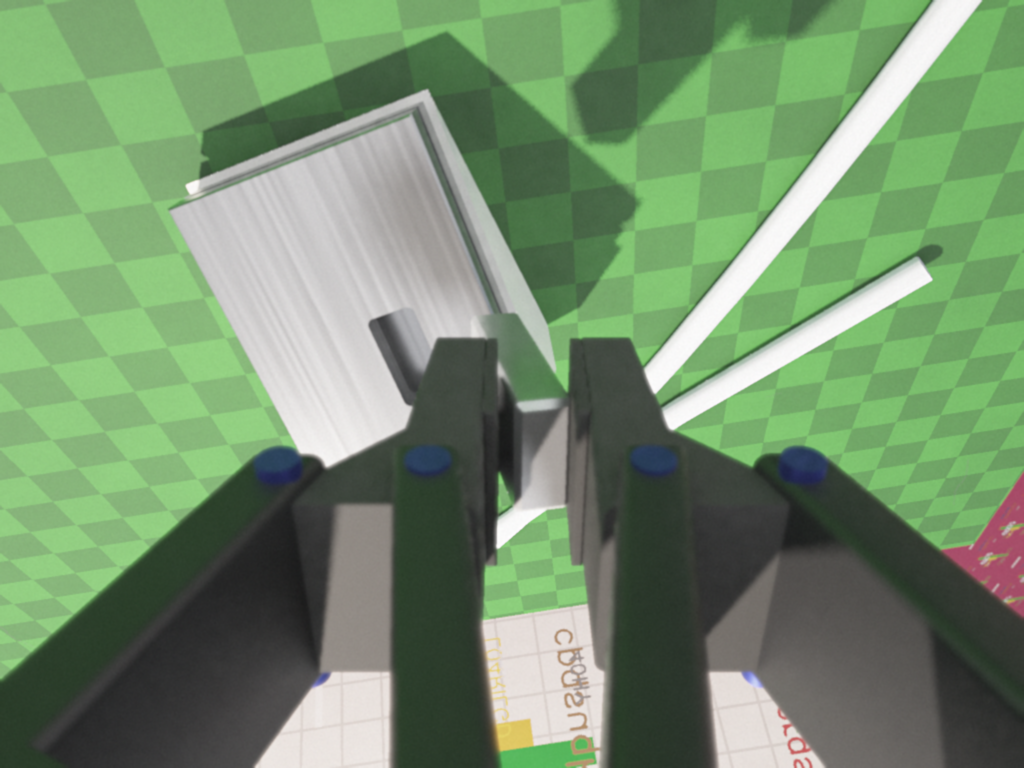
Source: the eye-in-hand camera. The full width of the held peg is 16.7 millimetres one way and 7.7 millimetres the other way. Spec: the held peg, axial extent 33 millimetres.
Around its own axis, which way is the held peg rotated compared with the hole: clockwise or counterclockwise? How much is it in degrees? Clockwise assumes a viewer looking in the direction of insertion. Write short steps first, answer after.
Across its tip, its midline runs from (476, 361) to (512, 358)
Matched to the hole, that would run from (477, 367) to (510, 352)
So it's rolled about 21° clockwise
Answer: 21 degrees clockwise

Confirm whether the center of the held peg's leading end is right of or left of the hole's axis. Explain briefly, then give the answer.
Tip at (494, 359), hole at (409, 358)
Gap along the axis ≈ 7.1 mm
Pushed straight in, it lands at (497, 342)
Its miss has a component of 80.9 px right
Scale that way ≈ 5.86 px/mm
Offset = 80.9 / 5.86 = 13.8 mm
Answer: Right

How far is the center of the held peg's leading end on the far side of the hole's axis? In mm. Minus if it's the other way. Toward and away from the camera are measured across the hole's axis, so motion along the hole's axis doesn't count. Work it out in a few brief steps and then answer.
Tip at (494, 359), hole at (409, 358)
Gap along the axis ≈ 7.1 mm
Pushed straight in, it lands at (497, 342)
Its miss has a component of 38.2 px toward the camera
Scale that way ≈ 5.32 px/mm
Offset = 38.2 / 5.32 = 7.2 mm
Answer: -7.2

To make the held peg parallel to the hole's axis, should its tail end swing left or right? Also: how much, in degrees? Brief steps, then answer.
Tip at (494, 359)
30 mm back along its center line: (539, 450)
If it were straight, that would be at (479, 452)
The difference has a component of 57.6 px right
At about 7.49 px/mm, that's 57.6 / 7.49 = 7.7 mm
Its tail end leans asin(7.7 / 30) = 15° that way, so its tip points left
Answer: 15 degrees left

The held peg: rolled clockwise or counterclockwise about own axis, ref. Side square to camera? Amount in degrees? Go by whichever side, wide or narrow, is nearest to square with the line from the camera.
24 degrees clockwise
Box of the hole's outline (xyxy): [365, 305, 451, 408]
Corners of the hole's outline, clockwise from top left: (365, 321), (411, 305), (451, 393), (406, 408)
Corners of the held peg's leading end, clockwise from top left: (475, 318), (512, 315), (511, 399), (477, 402)
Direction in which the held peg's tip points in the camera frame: [-0.22, -0.42, 0.88]
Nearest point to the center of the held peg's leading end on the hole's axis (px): (402, 375)
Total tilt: 15 degrees
